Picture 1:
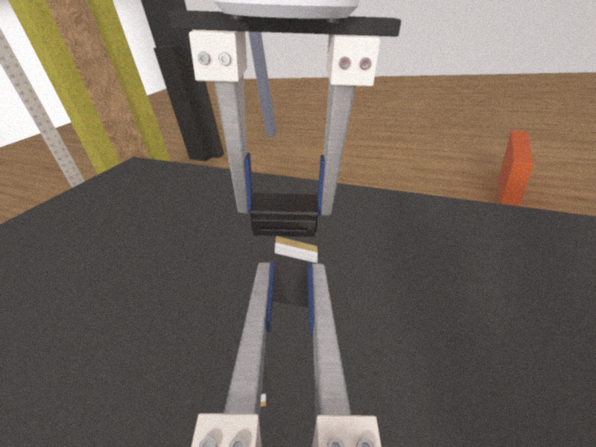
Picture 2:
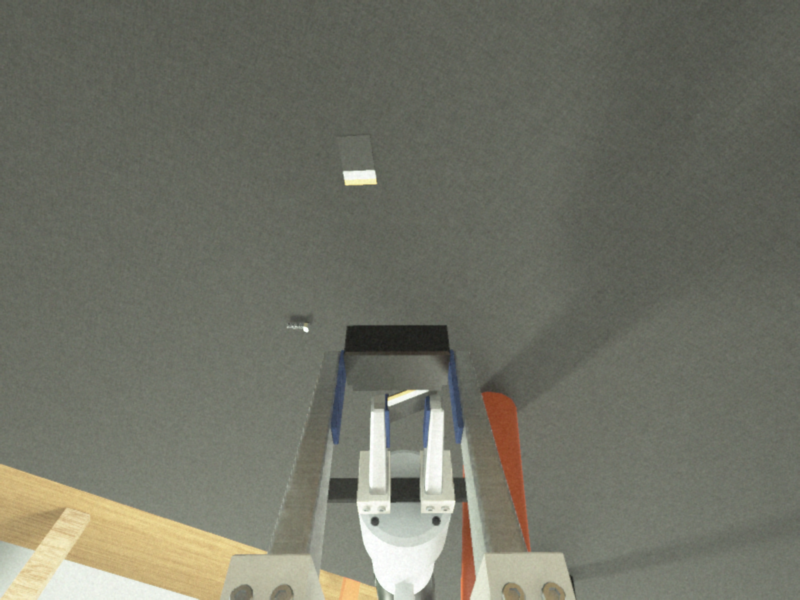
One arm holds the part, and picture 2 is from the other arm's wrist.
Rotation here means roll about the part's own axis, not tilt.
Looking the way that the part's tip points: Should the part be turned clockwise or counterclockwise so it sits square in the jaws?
counterclockwise
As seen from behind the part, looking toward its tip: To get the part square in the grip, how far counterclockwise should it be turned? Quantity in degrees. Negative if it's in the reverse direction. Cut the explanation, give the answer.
22
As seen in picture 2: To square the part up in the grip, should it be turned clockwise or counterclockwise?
clockwise
